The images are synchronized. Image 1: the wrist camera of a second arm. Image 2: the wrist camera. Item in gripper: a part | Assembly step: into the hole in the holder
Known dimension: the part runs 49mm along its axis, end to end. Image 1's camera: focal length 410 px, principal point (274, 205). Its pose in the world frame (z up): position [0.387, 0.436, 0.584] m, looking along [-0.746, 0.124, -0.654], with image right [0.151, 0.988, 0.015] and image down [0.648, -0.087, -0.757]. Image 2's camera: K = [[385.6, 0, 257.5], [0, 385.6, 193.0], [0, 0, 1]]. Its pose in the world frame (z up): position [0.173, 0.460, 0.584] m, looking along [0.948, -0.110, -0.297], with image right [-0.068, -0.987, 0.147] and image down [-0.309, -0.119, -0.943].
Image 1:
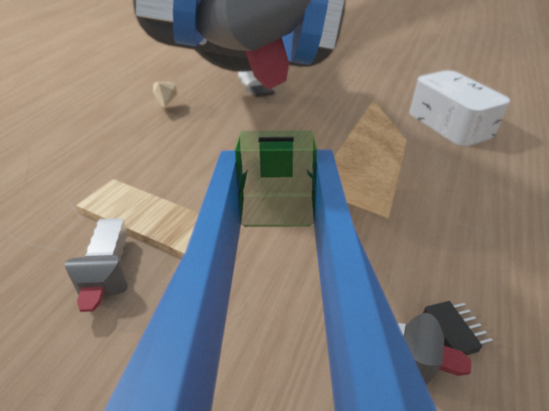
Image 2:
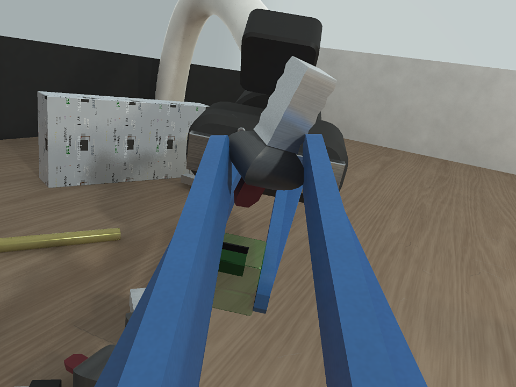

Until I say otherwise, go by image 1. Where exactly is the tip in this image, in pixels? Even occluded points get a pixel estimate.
(276, 84)

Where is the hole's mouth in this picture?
(276, 139)

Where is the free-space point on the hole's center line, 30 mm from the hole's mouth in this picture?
(274, 16)

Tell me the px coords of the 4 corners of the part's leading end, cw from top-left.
(266, 88), (282, 80), (286, 80), (270, 89)

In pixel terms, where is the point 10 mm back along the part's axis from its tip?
(263, 43)

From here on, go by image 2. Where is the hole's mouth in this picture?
(234, 247)

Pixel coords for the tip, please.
(241, 205)

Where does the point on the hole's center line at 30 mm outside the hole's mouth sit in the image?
(247, 170)

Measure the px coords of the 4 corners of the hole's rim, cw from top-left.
(223, 242), (248, 247), (246, 253), (220, 248)

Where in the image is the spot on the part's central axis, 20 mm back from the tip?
(268, 154)

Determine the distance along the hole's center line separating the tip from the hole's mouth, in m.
0.0151

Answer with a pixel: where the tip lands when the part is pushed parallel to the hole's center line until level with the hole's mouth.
(235, 241)

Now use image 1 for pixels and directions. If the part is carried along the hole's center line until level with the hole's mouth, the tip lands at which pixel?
(277, 143)

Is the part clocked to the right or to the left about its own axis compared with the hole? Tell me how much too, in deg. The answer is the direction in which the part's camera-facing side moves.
33° right

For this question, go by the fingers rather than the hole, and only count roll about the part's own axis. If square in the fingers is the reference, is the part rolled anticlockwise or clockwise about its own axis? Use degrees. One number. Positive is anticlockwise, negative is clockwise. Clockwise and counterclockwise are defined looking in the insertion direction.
28

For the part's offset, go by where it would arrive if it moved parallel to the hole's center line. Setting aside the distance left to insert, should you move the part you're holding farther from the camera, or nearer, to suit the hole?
Farther

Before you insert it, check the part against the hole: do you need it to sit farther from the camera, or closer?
Farther

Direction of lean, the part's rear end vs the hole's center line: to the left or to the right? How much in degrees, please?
16° left

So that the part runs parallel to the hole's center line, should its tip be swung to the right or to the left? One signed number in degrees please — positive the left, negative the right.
16

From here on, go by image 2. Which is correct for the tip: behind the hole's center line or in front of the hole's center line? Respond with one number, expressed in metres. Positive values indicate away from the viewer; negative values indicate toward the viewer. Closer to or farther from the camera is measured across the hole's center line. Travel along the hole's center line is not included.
0.0037

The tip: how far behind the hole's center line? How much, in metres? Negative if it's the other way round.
0.0037
